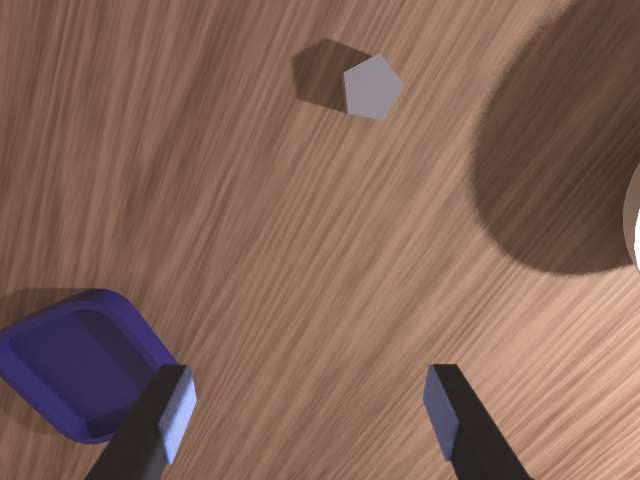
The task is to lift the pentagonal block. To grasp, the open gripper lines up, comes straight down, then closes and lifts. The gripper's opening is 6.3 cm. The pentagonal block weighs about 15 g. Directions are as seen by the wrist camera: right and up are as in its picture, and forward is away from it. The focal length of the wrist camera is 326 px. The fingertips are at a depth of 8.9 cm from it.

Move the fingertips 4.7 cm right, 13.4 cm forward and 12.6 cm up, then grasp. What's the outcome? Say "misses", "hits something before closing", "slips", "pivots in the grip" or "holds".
holds

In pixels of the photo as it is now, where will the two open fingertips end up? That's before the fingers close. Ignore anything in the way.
(338, 112) and (430, 113)

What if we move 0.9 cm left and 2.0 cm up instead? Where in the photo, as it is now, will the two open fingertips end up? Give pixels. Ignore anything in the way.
(159, 309) and (391, 309)

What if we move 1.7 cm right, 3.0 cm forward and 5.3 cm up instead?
(271, 201) and (443, 203)

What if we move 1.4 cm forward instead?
(211, 362) and (410, 362)

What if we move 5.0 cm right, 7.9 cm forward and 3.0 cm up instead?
(350, 256) and (471, 257)

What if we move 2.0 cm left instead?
(120, 383) and (353, 382)

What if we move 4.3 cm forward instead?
(235, 336) and (391, 336)

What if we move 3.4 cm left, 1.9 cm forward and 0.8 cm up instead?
(112, 334) and (304, 334)
